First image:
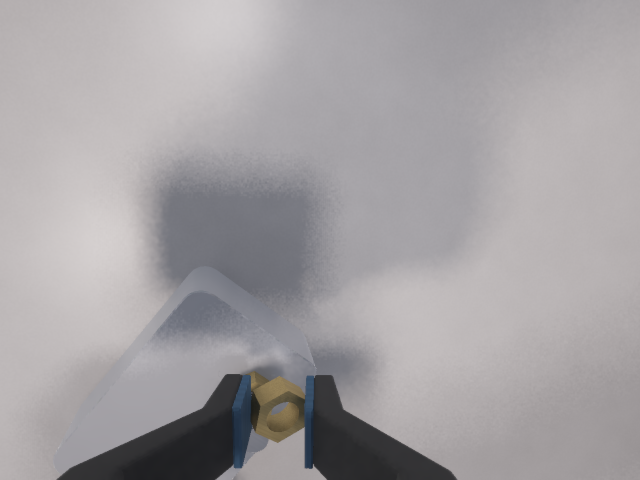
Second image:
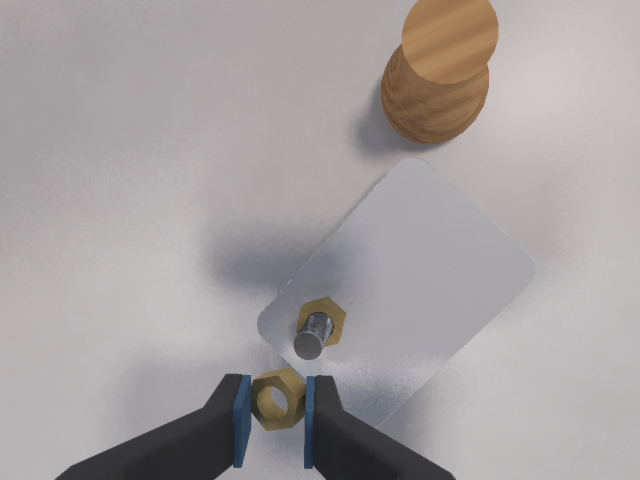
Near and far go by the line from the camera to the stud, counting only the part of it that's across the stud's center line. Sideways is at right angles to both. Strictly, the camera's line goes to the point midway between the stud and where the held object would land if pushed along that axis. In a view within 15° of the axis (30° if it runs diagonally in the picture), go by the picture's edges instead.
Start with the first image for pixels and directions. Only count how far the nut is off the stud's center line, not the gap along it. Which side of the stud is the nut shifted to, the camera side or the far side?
The camera side, 12.0 mm.
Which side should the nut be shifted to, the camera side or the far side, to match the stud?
The far side, 12.0 mm.
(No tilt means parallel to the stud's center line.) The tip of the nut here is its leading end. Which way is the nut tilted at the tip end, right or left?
Left
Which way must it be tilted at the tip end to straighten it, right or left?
right
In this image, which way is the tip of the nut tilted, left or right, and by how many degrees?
Left, 12.7 degrees
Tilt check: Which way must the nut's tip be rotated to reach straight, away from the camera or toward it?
The tip must be rotated 5.1° away from the camera.
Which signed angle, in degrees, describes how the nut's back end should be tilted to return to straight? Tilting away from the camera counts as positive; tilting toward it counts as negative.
-5.1°
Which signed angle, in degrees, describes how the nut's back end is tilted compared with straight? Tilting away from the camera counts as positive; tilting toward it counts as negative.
+5.1°
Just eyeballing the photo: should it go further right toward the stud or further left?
It should go further left.
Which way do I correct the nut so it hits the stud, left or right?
left
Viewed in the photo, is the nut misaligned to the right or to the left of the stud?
Right
